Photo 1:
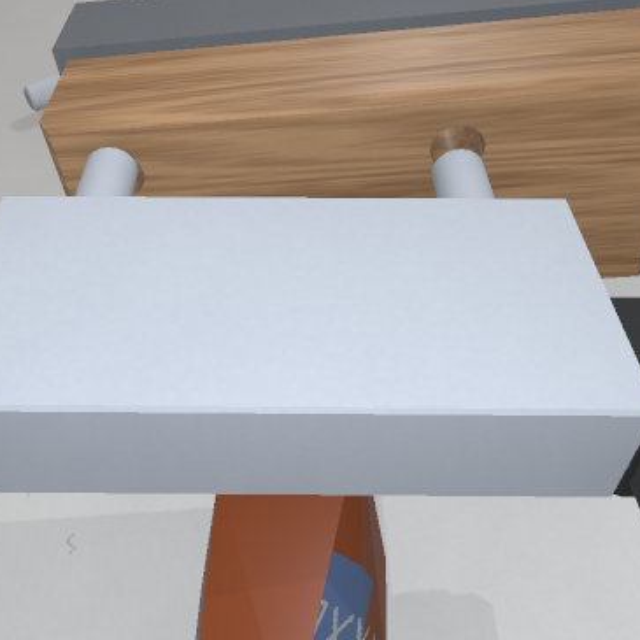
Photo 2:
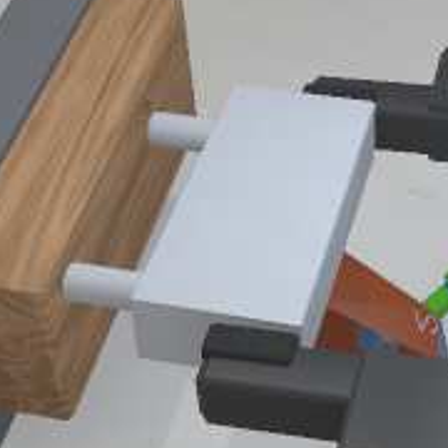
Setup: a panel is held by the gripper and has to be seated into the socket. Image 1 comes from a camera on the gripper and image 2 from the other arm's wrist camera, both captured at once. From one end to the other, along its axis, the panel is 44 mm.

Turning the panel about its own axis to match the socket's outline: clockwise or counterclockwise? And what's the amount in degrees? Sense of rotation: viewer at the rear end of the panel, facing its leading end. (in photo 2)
5.9° counterclockwise

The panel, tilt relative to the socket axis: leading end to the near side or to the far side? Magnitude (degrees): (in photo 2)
0.0°
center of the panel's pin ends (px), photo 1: [284, 166]
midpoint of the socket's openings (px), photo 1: [284, 162]
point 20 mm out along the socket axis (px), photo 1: [283, 264]
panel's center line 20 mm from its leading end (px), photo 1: [283, 270]
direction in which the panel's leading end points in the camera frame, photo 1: [0.01, -0.65, 0.76]
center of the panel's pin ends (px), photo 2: [112, 199]
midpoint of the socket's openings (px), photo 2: [107, 198]
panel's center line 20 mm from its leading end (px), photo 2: [214, 214]
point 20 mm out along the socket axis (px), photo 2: [209, 213]
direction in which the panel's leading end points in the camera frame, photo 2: [-0.97, -0.14, 0.21]
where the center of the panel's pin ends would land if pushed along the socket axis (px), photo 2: [107, 198]
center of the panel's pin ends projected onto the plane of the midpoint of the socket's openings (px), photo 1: [284, 162]
